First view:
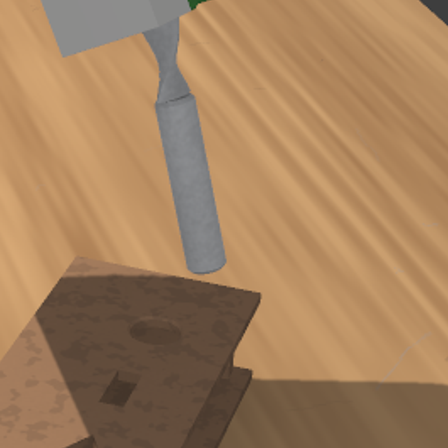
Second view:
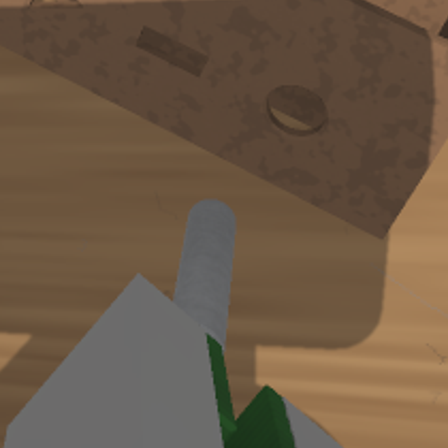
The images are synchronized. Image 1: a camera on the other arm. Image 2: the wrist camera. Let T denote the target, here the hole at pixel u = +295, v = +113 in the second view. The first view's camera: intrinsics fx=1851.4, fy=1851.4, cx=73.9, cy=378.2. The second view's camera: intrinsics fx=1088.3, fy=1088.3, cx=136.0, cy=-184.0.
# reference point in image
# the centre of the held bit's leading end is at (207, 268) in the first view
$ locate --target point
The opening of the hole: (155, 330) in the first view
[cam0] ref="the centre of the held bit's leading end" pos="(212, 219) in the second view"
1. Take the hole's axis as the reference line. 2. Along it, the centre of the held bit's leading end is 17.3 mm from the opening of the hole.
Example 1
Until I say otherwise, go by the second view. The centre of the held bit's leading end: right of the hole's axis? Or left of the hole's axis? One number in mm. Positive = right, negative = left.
-6.4
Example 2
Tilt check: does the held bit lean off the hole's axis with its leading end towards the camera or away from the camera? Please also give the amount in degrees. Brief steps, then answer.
If it were straight, the held bit would be seen about 45° from end-on
It's seen about 29° from end-on
Its tail end leans 45 - 29 = 16° towards the camera, so its leading end points away from the camera
Answer: 16 degrees away
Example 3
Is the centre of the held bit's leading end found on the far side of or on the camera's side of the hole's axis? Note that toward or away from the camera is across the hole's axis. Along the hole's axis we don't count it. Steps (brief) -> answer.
The second view: leading end at (212, 219), hole at (295, 113)
The first view: leading end at (207, 268), hole at (155, 330)
Let g be the gap along the axis, d the offset away from the second view's camera, and s the offset to the right in the second view
s ≈ -6.4 mm
In the second view it looks 17.5 mm out along the axis: 0.62 g + 0.78 d + 0.02 s = 17.5
In the first view it looks 11.1 mm out along the axis: 0.86 g - 0.06 d + 0.51 s = 11.1
Solving: g = 17.3 mm, d = 8.8 mm
Answer: far side
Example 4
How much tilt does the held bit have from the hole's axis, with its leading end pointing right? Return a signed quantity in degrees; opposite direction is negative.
-7
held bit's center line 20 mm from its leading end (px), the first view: (185, 155)
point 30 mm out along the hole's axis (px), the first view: (167, 177)
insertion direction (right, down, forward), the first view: [-0.04, 0.84, 0.54]
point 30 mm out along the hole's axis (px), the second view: (251, 258)
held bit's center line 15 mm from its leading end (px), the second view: (204, 279)
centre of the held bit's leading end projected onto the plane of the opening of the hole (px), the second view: (240, 141)
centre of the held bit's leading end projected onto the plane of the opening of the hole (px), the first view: (199, 355)
